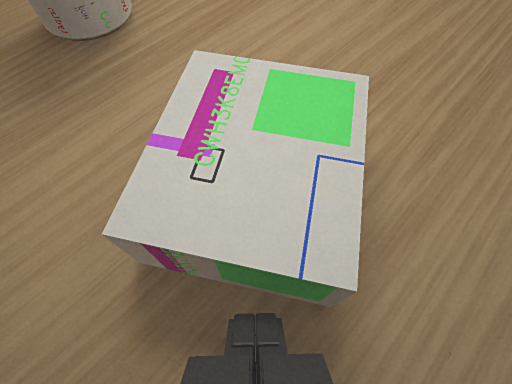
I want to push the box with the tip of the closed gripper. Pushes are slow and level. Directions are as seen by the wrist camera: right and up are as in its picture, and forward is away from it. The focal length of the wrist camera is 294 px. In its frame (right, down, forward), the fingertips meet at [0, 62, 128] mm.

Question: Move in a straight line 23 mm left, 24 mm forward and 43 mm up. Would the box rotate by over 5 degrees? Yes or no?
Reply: Yes

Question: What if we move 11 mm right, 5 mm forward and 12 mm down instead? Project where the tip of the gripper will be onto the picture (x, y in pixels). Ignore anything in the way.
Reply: [279, 356]

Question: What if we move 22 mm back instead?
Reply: [255, 365]

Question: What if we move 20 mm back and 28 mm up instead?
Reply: [255, 286]
